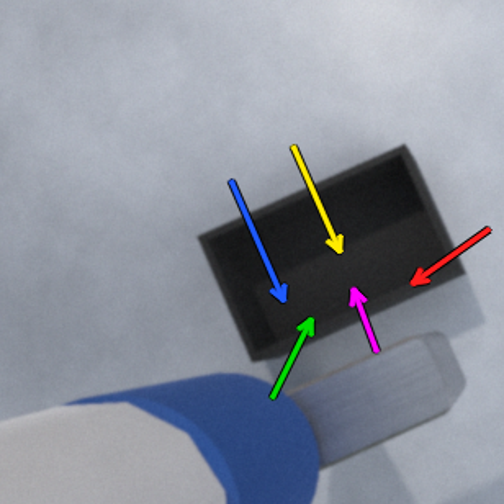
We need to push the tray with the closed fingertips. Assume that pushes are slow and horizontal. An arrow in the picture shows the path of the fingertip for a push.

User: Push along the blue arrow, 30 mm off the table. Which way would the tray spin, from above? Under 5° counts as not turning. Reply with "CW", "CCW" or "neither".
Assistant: CCW
